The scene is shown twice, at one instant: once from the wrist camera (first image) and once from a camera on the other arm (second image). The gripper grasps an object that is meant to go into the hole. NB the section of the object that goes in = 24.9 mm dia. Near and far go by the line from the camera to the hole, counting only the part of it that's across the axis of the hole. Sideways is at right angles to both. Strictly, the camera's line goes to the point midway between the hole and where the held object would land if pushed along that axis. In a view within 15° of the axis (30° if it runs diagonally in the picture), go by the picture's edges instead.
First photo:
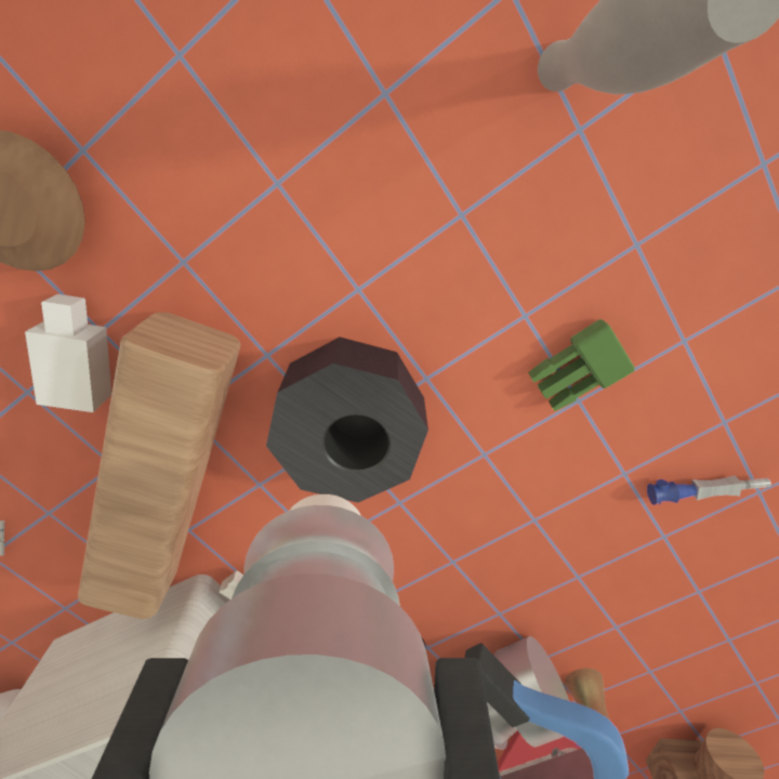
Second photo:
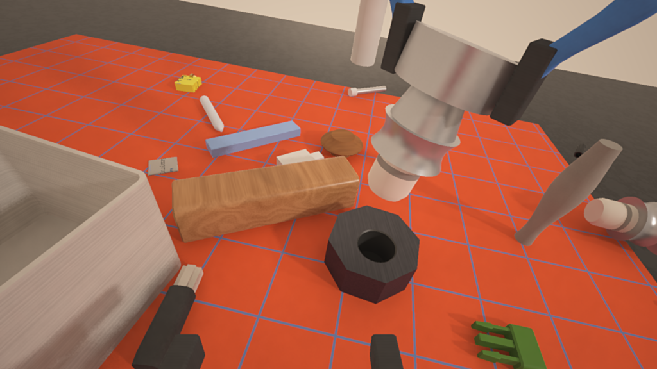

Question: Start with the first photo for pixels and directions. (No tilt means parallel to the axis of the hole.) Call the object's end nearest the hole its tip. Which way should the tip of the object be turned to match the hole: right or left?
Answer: Right

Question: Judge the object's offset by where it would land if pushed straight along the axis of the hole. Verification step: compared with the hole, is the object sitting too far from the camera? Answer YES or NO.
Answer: YES

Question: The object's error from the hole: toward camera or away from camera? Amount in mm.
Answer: Away from camera, 1.2 mm.

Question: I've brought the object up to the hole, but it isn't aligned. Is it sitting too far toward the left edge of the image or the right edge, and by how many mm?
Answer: The left edge, 7.4 mm

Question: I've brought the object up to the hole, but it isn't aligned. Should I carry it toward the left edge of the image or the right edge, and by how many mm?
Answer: The right edge, 7.4 mm

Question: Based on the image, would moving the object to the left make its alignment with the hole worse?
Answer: Yes

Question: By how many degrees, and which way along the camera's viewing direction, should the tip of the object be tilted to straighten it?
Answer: 13° toward the camera
